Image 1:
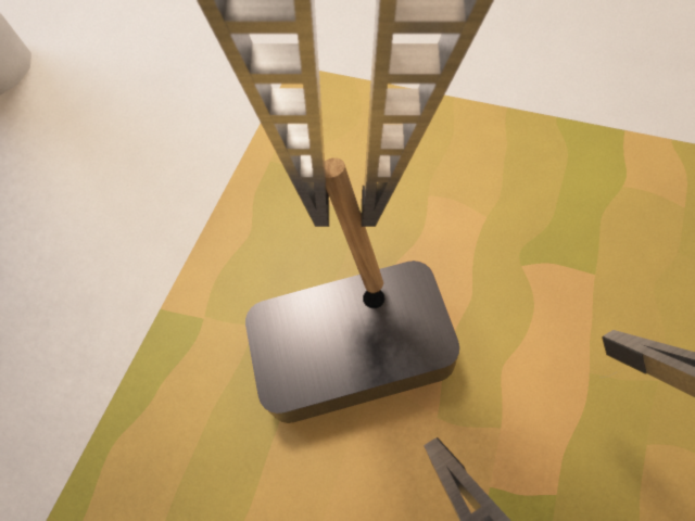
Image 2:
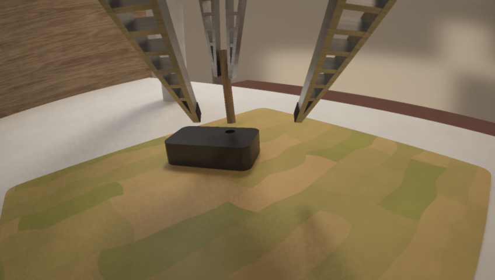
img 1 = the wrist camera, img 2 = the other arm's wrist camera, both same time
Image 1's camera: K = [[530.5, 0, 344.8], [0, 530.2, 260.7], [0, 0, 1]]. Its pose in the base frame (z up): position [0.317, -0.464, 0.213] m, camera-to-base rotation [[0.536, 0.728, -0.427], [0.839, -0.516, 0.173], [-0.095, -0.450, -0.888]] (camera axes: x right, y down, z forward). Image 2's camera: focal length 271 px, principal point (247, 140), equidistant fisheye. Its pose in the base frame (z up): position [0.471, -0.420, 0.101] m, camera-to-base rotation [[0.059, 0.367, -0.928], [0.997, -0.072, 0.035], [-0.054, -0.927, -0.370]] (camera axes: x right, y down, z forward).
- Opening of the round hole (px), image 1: (373, 298)
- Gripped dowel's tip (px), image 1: (373, 283)
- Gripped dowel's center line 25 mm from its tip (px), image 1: (360, 246)
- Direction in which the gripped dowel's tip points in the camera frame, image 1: [0.23, 0.55, 0.81]
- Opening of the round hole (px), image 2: (229, 131)
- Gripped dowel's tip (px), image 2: (231, 123)
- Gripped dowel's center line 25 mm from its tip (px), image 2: (228, 94)
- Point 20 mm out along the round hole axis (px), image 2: (228, 109)
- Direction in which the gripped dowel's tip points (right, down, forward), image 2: [0.11, 0.97, 0.20]
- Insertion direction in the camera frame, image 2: [0.05, 0.93, 0.37]
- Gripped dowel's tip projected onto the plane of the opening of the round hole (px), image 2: (232, 130)
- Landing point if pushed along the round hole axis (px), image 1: (374, 291)
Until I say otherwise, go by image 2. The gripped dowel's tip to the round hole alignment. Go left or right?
Left
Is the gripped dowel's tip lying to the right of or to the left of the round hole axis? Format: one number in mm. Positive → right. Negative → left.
2
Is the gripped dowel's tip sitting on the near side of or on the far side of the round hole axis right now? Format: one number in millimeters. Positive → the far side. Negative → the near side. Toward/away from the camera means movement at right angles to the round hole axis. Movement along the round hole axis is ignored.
2
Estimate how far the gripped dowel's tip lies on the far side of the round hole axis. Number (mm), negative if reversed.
2
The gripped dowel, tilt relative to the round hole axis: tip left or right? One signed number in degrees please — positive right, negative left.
3
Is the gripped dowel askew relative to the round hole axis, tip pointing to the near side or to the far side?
Near side
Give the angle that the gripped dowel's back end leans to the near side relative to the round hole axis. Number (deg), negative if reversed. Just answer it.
-10
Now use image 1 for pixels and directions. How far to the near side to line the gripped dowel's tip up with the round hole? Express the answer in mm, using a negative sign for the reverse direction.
3
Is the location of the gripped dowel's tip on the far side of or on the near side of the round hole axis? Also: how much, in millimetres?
Far side, 3 mm
